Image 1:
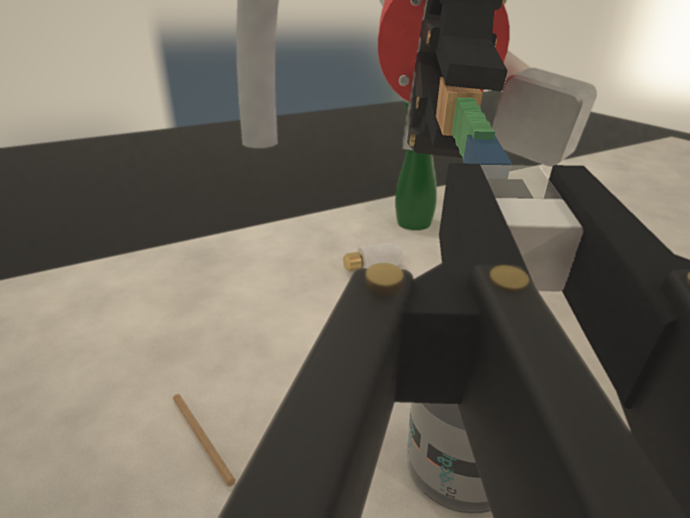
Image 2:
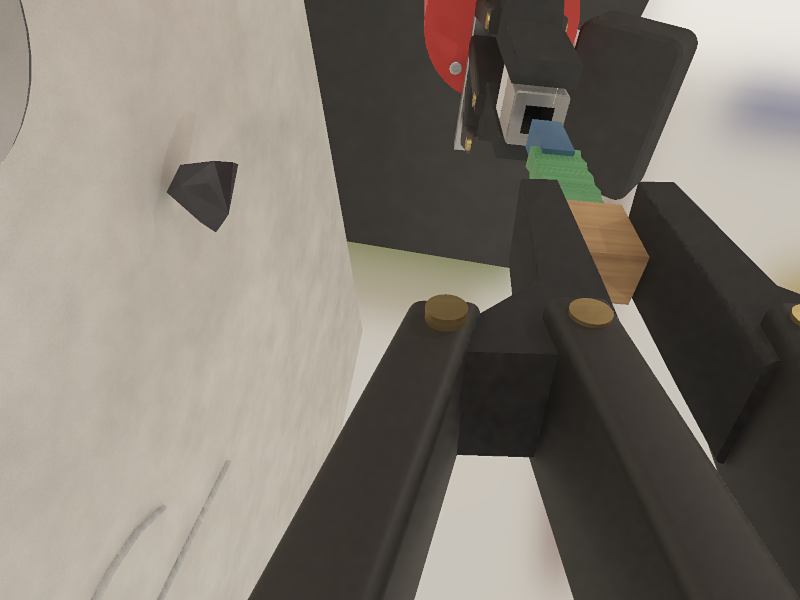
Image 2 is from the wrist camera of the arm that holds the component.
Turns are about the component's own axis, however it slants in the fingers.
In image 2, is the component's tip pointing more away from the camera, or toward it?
away

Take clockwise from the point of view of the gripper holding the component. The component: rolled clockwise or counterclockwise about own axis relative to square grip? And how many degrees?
clockwise, 4°

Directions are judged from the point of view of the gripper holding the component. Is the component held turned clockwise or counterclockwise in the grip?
clockwise

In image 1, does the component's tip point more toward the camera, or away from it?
toward
